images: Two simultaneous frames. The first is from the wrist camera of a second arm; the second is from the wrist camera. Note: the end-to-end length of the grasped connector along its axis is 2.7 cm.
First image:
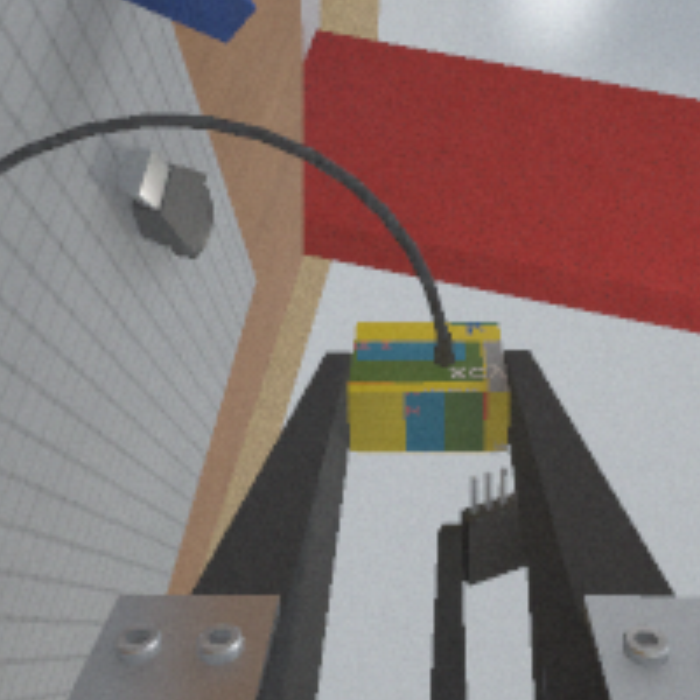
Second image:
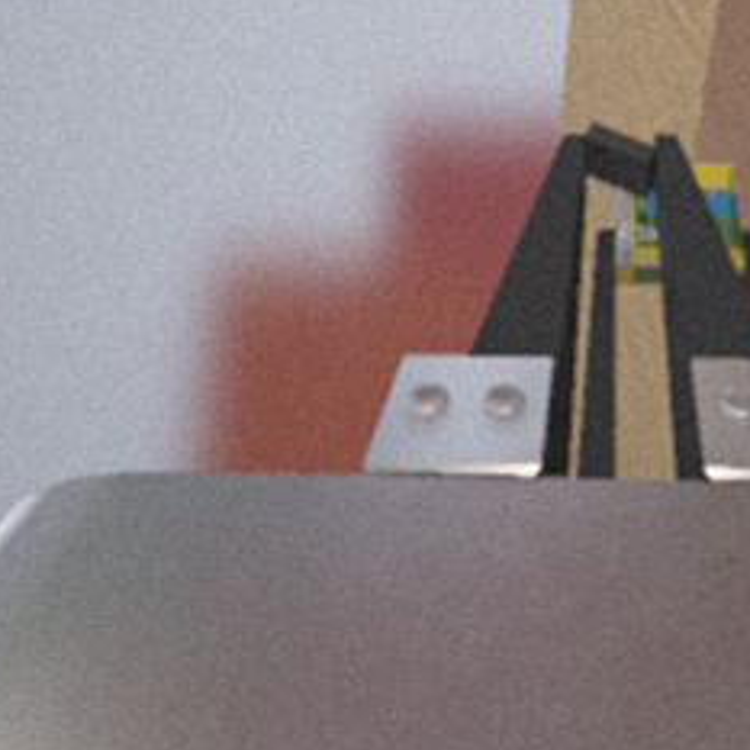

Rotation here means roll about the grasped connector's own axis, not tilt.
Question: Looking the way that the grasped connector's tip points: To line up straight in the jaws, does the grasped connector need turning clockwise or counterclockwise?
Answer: Counterclockwise

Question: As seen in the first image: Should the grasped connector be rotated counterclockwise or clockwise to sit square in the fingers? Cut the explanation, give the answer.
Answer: Clockwise
